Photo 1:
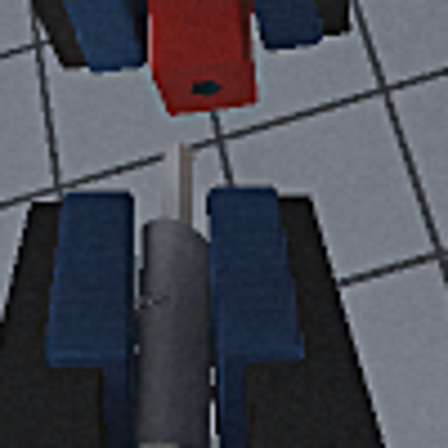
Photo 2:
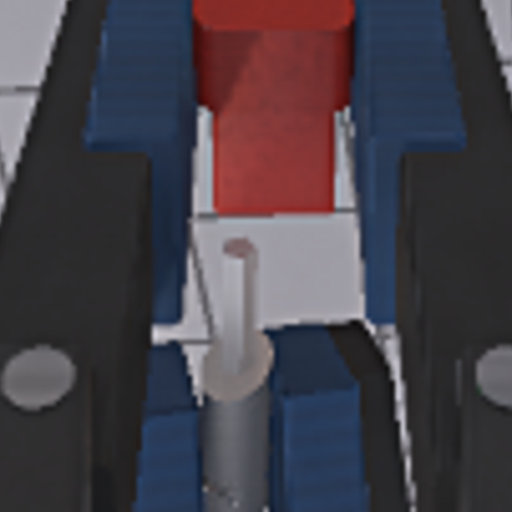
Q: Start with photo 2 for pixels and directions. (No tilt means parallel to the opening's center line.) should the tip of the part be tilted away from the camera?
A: no

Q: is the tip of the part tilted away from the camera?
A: yes

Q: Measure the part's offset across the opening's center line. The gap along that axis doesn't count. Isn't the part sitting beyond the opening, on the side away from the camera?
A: No

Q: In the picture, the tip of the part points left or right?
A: right

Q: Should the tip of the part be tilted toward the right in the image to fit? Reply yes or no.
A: no

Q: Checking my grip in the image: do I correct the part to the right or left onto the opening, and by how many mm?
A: Right, 3.7 mm

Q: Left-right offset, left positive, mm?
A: 3.7 mm

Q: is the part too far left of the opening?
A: yes
